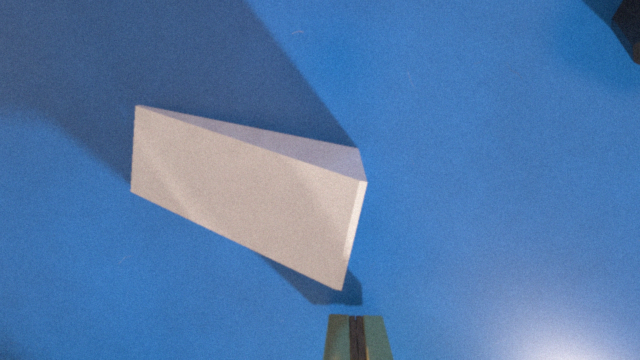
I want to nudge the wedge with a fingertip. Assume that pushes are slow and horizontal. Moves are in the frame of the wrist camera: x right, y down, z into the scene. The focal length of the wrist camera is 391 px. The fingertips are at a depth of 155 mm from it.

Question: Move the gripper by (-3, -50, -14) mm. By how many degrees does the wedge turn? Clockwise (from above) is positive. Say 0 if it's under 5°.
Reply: -19

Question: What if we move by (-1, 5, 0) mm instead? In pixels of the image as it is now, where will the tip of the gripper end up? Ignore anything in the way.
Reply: (353, 338)

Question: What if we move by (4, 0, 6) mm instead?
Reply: (364, 319)

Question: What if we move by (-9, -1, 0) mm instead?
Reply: (332, 320)

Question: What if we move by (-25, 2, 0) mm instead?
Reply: (290, 330)
